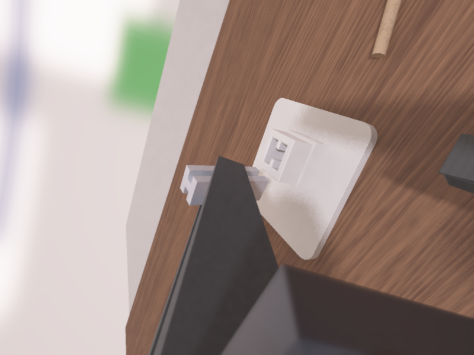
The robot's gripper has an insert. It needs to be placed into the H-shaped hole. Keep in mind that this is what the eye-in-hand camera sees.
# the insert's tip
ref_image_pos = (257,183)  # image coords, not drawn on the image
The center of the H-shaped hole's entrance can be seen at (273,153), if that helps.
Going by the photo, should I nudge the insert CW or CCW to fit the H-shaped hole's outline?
Nudge it 10° CCW.

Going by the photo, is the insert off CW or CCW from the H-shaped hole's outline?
It's off 10° CW.

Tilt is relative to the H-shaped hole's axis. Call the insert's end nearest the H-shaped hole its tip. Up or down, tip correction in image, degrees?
Down 6°

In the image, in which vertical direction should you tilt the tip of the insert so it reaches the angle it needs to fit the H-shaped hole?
Down

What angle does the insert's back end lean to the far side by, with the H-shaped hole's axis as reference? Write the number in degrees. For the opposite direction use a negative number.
-6

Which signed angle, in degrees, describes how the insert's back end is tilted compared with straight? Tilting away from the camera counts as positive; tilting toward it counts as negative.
-6°

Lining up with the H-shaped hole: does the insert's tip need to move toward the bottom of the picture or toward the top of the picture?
up

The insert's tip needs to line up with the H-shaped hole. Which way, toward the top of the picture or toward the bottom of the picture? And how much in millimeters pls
19.6 mm up

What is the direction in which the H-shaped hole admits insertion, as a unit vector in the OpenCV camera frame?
[0.85, 0.12, 0.51]

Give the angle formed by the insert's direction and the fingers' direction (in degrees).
59

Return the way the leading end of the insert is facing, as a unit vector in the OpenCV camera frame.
[0.81, 0.00, 0.58]

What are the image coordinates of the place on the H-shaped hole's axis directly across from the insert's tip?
(262,151)

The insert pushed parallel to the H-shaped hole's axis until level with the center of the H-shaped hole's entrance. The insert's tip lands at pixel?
(269,184)
